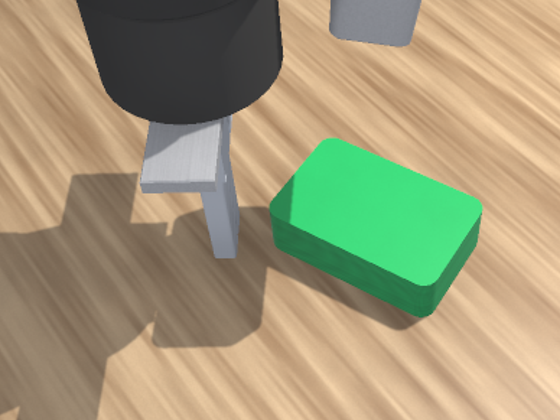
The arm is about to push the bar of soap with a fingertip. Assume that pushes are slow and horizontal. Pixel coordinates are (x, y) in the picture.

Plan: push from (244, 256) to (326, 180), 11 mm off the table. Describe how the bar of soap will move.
It slides, and turns clockwise by about 40° (seen from above).
